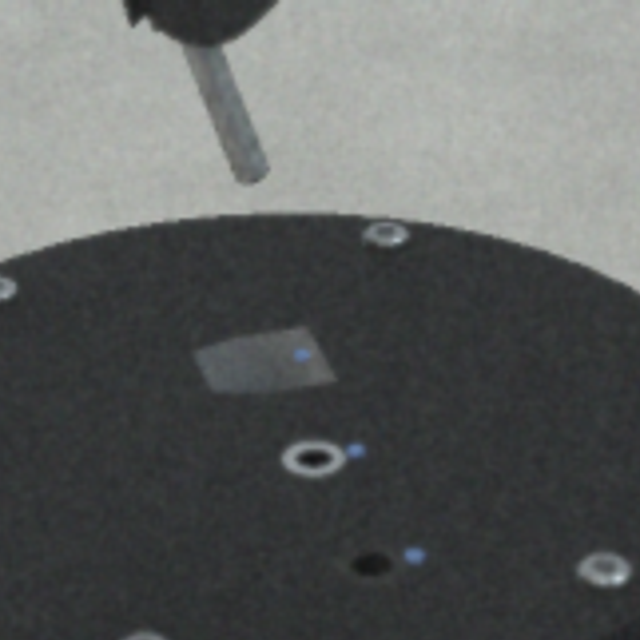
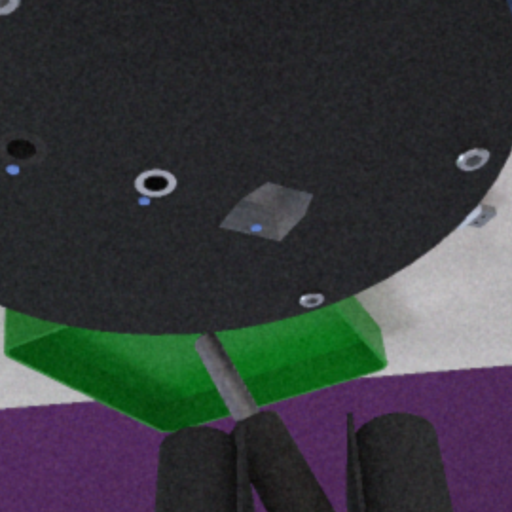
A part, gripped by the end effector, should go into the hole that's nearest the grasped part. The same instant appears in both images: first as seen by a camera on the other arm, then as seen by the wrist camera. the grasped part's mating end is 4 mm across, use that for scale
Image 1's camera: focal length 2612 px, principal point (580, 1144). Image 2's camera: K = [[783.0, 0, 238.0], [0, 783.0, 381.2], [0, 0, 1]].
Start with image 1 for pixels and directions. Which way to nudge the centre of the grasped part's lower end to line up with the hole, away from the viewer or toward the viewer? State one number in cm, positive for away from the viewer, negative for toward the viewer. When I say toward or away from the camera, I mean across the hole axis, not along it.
-0.3
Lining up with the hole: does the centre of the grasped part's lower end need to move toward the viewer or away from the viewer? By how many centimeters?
toward, 0.3 cm
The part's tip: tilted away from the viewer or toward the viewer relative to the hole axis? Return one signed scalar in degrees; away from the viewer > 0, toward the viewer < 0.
-9
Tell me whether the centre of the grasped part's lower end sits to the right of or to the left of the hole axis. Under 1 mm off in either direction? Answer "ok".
left
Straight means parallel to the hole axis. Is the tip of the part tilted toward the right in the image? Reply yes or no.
yes
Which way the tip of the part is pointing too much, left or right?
It points too much to the right.
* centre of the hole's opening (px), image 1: (314, 458)
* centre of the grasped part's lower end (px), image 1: (255, 179)
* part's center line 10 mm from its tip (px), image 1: (218, 90)
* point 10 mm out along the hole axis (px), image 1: (309, 381)
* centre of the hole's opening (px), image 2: (155, 183)
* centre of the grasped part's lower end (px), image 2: (204, 338)
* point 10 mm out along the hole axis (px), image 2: (159, 230)
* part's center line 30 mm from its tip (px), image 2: (291, 495)
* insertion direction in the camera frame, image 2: [-0.11, -0.91, 0.41]
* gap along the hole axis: 3.2 cm
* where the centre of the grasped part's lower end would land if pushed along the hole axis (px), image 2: (187, 175)
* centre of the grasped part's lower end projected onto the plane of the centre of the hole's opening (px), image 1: (272, 445)
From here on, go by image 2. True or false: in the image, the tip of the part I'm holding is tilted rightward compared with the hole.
False
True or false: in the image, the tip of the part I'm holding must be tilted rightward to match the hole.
True
